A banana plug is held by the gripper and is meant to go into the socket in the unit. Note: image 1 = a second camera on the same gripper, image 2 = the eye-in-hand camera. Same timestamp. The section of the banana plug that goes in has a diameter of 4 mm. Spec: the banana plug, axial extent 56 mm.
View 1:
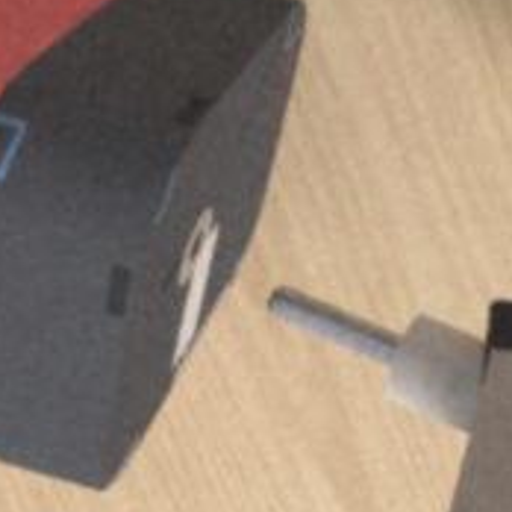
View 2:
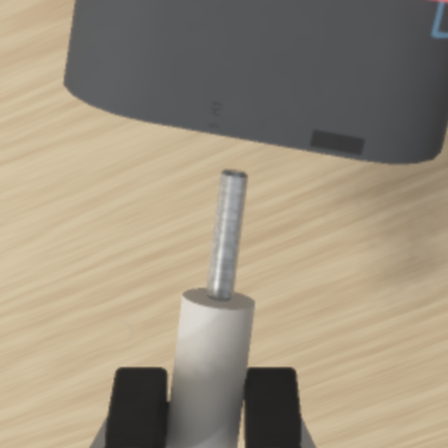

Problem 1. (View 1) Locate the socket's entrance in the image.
(196, 245)

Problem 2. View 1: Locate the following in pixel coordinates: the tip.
(273, 298)

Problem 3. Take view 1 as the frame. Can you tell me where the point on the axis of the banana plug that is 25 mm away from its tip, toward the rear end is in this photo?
(458, 378)

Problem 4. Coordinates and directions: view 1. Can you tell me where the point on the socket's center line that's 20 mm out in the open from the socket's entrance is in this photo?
(351, 291)

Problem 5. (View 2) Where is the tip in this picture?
(234, 170)

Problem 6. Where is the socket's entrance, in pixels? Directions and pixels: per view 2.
(265, 91)

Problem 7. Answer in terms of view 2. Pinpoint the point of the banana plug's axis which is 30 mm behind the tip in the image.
(208, 384)

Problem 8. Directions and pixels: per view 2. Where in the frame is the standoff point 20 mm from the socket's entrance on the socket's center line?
(239, 222)

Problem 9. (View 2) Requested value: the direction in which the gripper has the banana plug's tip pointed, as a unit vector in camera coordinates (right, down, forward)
[0.12, -0.99, 0.00]

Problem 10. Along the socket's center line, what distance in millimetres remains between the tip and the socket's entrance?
11.3 mm

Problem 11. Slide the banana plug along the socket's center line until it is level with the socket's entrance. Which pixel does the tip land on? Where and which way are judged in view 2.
(249, 94)

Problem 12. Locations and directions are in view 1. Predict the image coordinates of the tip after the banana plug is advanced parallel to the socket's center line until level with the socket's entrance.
(185, 271)

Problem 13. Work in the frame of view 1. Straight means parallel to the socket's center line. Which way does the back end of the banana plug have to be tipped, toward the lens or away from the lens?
Away from the lens

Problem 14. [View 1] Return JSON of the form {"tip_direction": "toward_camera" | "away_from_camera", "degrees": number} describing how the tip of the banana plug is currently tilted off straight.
{"tip_direction": "away_from_camera", "degrees": 13.3}

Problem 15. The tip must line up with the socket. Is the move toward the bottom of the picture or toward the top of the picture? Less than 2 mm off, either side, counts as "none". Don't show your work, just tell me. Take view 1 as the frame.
up

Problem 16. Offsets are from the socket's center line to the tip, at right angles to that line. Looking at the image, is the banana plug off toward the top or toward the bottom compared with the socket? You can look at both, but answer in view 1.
It's off toward the bottom of the image.

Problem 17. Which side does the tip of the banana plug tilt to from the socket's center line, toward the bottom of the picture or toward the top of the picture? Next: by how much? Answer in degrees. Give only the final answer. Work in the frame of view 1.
up, 6.0°

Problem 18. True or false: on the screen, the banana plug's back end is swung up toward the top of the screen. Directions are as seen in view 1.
False

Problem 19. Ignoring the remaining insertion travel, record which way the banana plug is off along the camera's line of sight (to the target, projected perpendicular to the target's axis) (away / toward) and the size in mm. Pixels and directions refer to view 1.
Toward, 0.7 mm

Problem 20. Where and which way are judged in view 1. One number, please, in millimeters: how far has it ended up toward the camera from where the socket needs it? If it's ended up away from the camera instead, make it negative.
+0.7 mm
